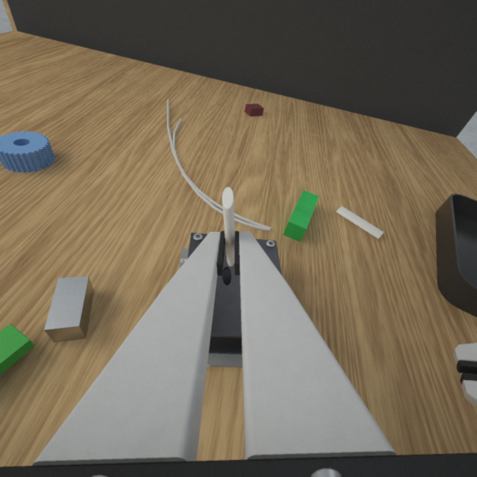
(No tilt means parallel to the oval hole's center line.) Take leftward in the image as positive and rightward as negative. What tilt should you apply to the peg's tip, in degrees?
8°
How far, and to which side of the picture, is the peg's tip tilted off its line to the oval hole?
8° to the right
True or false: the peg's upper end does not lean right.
true
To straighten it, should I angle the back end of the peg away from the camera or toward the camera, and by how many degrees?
Away from the camera, 9 degrees
